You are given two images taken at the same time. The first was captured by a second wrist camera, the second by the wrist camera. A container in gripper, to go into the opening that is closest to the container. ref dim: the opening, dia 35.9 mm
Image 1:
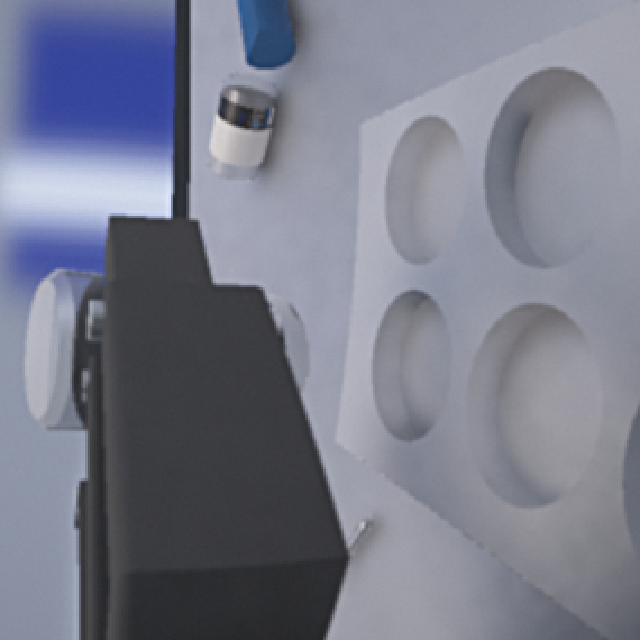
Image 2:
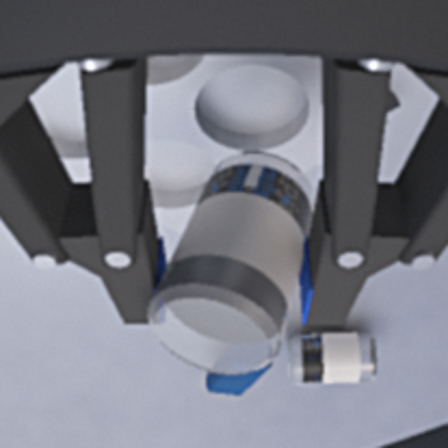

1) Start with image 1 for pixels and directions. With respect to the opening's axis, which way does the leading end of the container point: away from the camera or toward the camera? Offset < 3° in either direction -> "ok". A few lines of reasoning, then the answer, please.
If it were straight, the container would be seen about 70° from end-on
It's seen about 53° from end-on
Its back end leans 70 - 53 = 17° toward the camera, so its leading end points away from the camera
Final answer: away
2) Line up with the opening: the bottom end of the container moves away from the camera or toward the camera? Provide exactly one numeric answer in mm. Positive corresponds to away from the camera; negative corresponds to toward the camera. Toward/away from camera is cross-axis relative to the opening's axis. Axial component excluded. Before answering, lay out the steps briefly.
Image 1: leading end at x=272, y=363, opening at x=407, y=365
Image 2: leading end at x=262, y=192, opening at x=252, y=111
Let g be the gap along the axis, d the offset away from image 1's camera, and s the offset downward in image 1
s ≈ 0.6 mm
In image 1 it looks 29.9 mm out along the axis: 0.83 g + 0.55 d = 29.9
In image 2 it looks 2.1 mm across the axis (right is positive): 0.79 d + 0.62 s = 2.1
Solving: g = 34.6 mm, d = 2.2 mm
Final answer: -2.2
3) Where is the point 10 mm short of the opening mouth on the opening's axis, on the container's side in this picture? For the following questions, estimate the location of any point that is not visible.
x=372, y=364
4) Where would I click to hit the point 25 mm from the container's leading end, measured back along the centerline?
x=171, y=357
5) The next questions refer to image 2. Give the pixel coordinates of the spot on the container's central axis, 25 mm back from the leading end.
x=240, y=253
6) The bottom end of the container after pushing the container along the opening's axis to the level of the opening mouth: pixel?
x=258, y=112
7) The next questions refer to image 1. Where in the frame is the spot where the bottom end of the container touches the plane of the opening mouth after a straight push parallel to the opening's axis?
x=403, y=368
